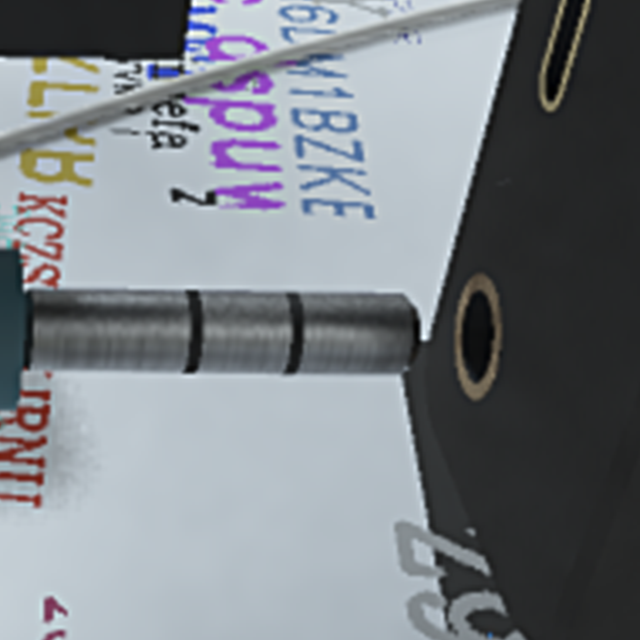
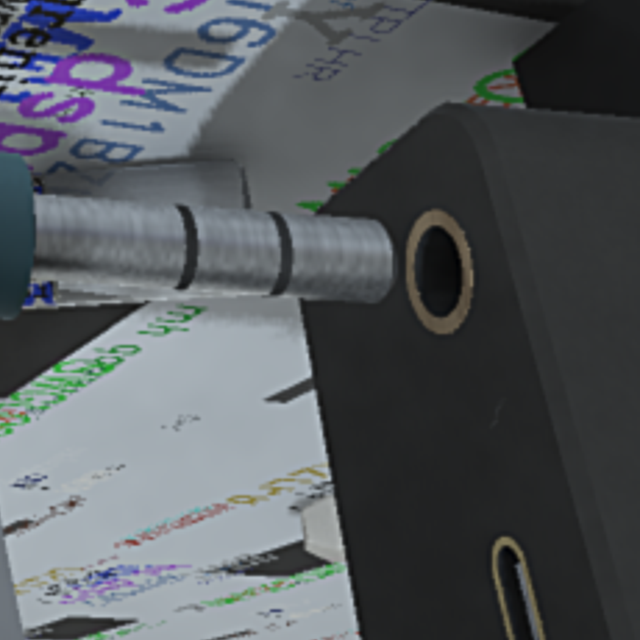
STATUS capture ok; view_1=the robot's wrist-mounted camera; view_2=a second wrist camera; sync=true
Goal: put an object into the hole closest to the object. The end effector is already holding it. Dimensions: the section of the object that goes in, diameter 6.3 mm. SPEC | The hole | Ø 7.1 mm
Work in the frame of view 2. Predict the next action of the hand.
It's lined up and straight, so push it straight in.

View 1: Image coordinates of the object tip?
[411, 334]

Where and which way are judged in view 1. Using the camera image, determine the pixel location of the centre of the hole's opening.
[477, 336]

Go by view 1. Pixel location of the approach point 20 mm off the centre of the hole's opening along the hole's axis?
[214, 333]

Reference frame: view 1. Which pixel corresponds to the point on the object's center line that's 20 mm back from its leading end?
[148, 331]

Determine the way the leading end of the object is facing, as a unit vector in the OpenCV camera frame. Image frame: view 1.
[1.00, 0.01, 0.03]

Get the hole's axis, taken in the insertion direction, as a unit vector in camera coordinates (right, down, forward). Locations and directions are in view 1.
[1.00, 0.01, 0.03]

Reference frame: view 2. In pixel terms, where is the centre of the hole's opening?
[438, 271]

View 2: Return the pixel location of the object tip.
[383, 261]

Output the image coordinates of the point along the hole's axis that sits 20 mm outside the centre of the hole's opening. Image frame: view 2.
[196, 254]

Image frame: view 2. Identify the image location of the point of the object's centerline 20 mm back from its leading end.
[138, 244]

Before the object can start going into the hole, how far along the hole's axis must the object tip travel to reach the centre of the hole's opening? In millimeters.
4.8 mm

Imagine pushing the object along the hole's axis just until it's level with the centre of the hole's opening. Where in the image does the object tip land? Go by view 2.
[440, 265]

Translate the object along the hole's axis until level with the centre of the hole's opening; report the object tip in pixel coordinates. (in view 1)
[474, 335]
